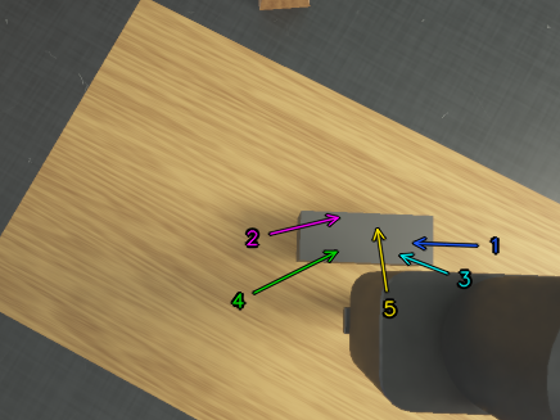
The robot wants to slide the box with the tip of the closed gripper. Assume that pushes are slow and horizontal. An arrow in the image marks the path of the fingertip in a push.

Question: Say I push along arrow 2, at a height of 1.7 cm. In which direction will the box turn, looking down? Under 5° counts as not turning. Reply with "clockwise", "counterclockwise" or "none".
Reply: clockwise
